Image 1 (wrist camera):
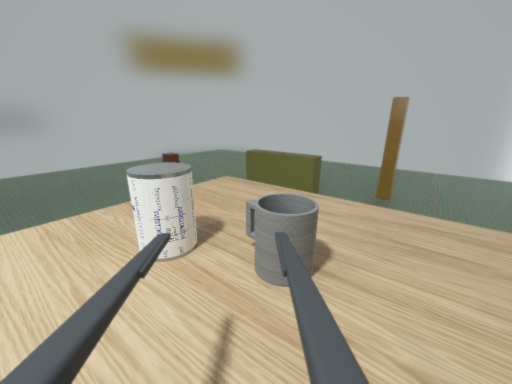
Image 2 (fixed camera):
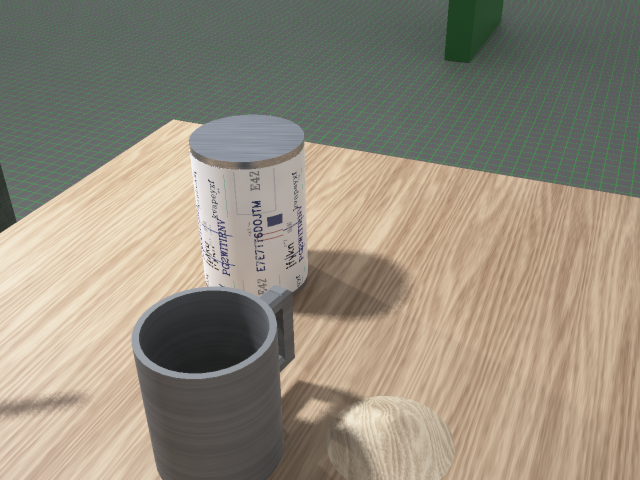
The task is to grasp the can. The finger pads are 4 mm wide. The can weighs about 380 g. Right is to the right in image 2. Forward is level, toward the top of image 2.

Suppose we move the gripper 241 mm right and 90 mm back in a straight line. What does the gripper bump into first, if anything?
Nothing
